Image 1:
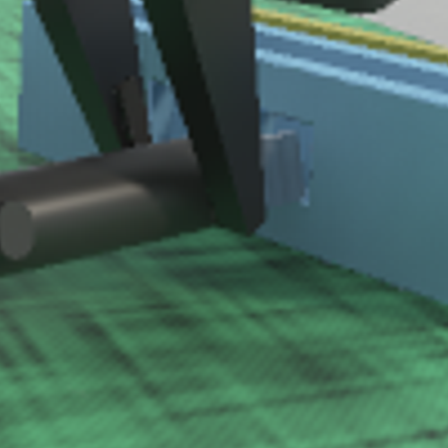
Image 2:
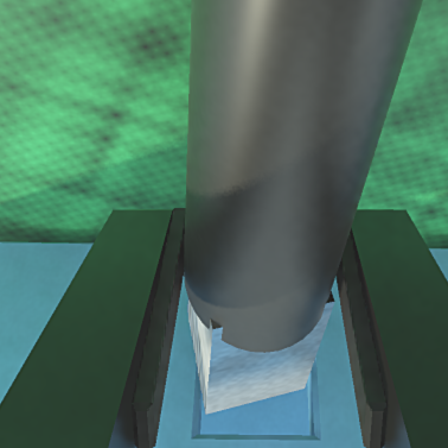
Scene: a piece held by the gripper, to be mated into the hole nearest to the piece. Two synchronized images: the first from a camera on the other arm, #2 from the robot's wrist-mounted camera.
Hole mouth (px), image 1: [279, 154]
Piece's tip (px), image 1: [278, 165]
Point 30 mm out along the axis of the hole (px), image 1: [176, 179]
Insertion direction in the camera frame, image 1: [0.72, -0.10, 0.69]
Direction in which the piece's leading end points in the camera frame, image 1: [0.76, -0.09, 0.65]
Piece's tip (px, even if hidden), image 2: [243, 350]
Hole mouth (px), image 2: [256, 369]
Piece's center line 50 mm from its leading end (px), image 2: [283, 110]
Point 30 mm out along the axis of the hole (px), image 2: [263, 258]
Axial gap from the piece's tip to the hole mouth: 2.2 mm
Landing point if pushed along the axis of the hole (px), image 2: [243, 357]
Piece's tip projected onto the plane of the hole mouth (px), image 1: [285, 164]

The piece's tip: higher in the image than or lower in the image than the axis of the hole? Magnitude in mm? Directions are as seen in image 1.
Lower, 2.2 mm

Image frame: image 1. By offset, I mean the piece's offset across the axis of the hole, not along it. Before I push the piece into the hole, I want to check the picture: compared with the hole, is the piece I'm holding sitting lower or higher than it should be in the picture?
lower

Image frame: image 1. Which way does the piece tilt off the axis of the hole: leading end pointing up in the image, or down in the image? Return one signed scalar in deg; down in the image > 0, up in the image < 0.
1.4

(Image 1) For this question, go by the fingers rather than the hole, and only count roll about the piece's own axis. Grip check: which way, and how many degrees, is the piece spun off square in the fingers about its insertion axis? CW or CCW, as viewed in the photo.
CCW 14.8°

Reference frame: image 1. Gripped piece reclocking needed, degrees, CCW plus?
-14.8°

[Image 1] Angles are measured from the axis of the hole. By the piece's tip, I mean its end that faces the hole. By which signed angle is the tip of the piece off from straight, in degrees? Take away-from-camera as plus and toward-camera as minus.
-3.0°

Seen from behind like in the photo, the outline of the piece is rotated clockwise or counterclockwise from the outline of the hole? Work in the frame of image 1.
counterclockwise

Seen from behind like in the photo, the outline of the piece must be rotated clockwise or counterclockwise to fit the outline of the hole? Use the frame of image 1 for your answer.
clockwise

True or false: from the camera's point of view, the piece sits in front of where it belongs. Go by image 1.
True

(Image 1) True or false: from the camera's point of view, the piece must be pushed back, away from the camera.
True
